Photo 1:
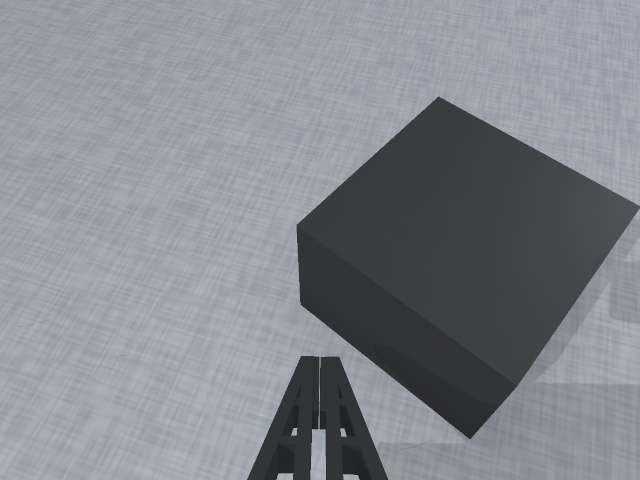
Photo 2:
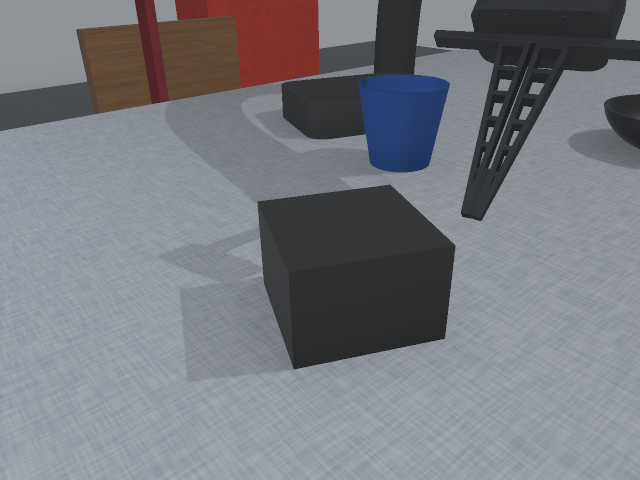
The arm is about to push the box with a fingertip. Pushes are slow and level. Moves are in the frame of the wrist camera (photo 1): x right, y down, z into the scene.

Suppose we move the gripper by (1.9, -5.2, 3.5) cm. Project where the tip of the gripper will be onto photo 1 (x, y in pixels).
(372, 202)

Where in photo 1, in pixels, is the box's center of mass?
(453, 260)

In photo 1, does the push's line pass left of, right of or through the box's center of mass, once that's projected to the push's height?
Left of it

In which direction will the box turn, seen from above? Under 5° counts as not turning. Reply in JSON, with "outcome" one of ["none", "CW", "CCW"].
{"outcome": "CW"}
